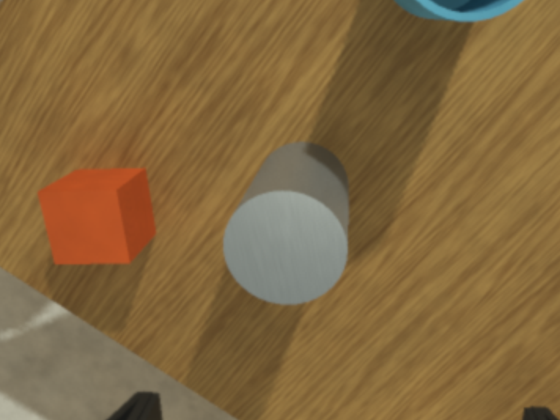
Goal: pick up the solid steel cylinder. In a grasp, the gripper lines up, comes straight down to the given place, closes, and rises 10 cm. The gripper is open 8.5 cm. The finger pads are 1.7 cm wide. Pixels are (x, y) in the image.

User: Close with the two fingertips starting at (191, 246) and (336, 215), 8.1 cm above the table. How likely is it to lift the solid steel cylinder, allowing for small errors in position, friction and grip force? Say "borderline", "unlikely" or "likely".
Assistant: unlikely
